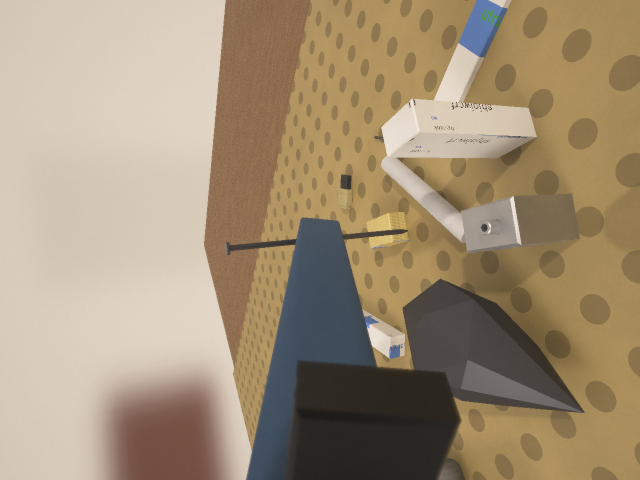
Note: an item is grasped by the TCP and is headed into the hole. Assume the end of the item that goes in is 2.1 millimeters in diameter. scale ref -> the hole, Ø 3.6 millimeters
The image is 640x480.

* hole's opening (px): [484, 227]
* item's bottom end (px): [408, 230]
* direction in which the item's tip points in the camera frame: [0.92, -0.09, 0.38]
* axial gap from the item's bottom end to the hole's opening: 3.78 cm
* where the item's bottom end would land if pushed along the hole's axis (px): [479, 225]
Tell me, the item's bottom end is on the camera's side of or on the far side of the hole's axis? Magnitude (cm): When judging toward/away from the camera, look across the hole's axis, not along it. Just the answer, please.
far side, 0.26 cm
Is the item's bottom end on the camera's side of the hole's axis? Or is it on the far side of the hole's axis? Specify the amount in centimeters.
far side, 0.26 cm
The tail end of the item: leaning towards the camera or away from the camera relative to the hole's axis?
away
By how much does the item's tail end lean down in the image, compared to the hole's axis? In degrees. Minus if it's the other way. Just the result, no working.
1
